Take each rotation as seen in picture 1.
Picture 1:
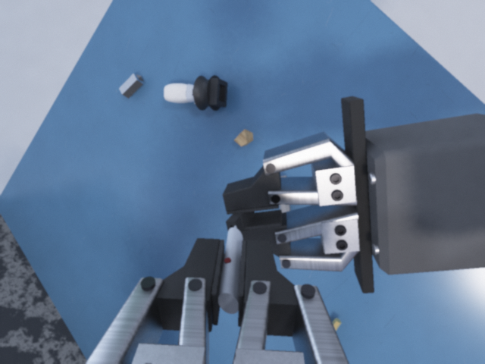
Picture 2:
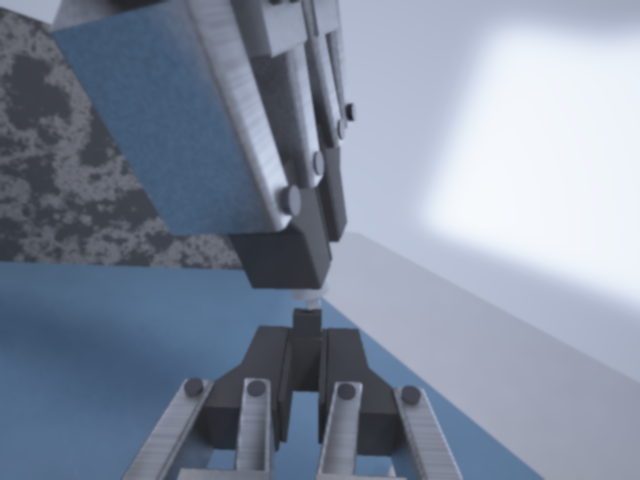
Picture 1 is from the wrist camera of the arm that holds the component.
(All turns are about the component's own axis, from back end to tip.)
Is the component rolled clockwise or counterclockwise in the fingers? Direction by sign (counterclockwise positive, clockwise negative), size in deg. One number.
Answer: 17

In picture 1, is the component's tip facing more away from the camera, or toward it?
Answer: away

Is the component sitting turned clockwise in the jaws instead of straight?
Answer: no
